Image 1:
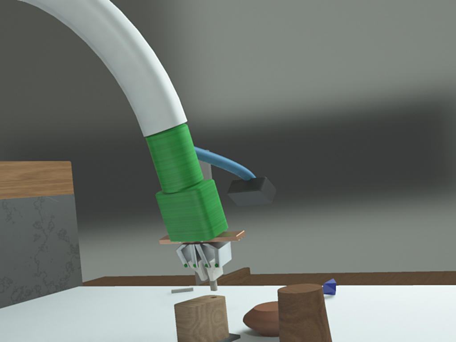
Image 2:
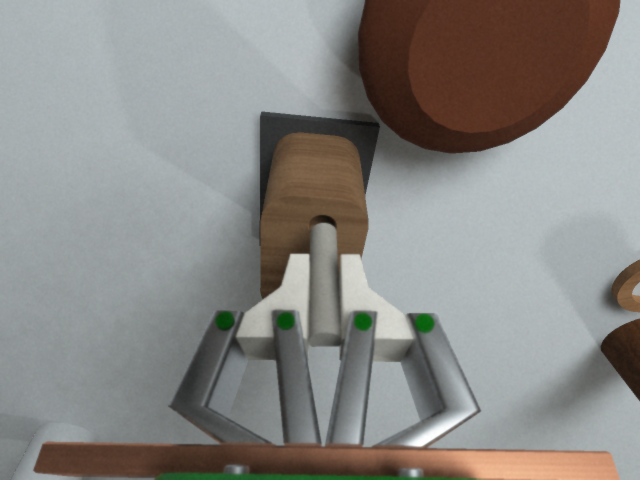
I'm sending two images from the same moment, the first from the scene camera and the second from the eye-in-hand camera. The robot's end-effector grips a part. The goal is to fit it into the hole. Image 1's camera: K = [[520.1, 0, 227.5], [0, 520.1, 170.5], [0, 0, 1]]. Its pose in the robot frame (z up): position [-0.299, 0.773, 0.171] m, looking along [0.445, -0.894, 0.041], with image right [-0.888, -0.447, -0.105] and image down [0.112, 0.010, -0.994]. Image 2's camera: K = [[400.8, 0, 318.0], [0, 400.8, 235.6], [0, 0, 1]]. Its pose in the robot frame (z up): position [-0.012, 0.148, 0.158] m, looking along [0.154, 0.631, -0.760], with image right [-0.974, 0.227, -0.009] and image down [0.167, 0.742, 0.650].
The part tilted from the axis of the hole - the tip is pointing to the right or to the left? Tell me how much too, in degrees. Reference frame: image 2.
Left, 1°

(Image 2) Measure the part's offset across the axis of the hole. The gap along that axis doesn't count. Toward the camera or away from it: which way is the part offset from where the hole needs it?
Toward

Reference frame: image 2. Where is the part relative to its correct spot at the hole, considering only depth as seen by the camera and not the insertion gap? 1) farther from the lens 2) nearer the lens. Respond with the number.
2

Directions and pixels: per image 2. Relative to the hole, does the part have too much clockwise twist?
No.

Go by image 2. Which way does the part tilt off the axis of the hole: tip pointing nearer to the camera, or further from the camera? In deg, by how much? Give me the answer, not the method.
Nearer, 4°

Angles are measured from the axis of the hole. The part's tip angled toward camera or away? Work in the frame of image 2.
toward

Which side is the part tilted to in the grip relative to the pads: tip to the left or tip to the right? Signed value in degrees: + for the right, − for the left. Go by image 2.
-1

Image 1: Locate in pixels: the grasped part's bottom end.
(214, 290)

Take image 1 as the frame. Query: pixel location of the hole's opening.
(212, 297)

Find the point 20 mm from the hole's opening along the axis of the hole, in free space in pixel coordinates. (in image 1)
(210, 280)

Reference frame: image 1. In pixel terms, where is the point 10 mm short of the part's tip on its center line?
(213, 282)

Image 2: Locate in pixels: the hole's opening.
(322, 226)

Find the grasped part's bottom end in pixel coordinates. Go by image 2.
(323, 232)

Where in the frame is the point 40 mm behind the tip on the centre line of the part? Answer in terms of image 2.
(325, 341)

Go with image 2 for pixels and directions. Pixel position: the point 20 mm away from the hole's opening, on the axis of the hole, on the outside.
(322, 267)

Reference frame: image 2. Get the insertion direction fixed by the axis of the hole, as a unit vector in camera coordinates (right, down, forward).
[0.01, -0.65, 0.76]

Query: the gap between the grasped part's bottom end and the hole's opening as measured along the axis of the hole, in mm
7.5 mm

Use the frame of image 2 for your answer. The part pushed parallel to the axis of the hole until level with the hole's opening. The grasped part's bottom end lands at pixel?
(323, 218)

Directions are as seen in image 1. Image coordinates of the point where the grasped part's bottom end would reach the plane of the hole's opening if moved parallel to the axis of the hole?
(214, 296)

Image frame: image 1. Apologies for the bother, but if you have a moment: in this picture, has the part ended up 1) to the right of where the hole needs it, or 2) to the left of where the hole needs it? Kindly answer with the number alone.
1

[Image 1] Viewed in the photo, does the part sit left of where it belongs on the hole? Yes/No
No
